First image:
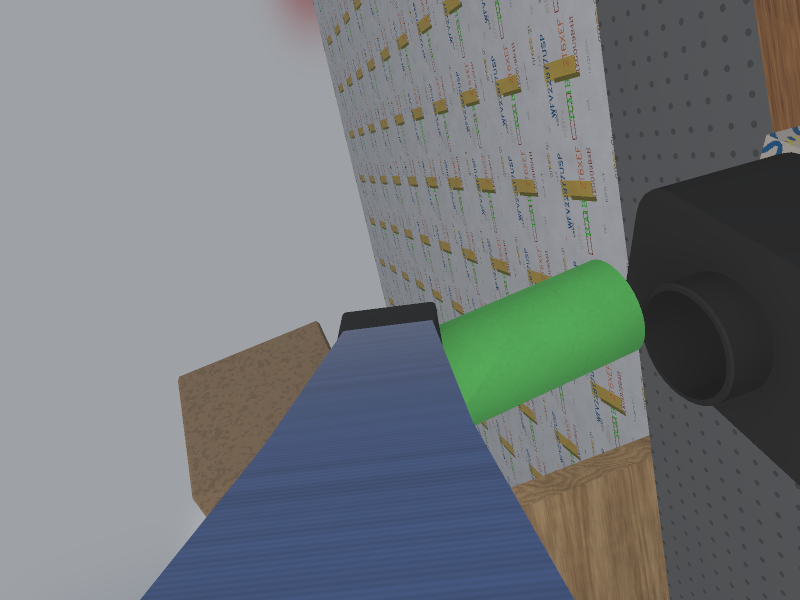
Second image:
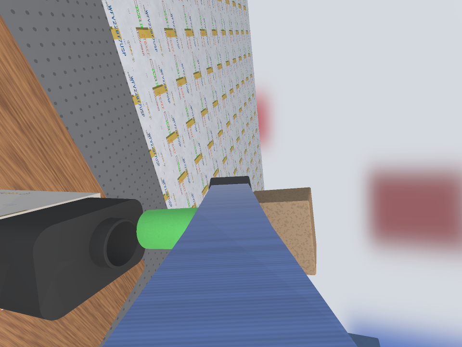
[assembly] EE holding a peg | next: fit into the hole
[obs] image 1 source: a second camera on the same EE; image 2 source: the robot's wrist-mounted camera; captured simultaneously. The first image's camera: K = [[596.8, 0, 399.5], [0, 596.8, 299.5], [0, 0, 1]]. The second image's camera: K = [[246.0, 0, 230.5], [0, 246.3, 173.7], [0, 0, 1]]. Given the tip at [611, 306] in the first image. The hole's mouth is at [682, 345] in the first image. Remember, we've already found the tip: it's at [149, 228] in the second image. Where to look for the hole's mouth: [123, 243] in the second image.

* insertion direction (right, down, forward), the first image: [0.94, -0.28, 0.21]
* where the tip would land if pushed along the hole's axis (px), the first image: [623, 301]
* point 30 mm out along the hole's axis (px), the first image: [544, 393]
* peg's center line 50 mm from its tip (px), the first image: [401, 399]

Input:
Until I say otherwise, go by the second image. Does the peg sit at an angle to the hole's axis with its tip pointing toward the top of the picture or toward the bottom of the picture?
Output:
down

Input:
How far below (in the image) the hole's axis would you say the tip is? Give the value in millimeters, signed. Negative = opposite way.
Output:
-8.6

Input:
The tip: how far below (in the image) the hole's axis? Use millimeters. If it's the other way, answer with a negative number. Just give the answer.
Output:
-8.6

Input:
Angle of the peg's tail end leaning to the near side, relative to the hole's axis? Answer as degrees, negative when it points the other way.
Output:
4
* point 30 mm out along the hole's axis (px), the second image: [176, 248]
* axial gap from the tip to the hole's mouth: 3.2 mm
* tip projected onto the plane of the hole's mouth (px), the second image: [145, 228]
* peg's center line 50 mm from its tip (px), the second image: [232, 227]

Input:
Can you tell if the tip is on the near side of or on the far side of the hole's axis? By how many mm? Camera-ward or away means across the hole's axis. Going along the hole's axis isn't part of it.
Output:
far side, 15.7 mm
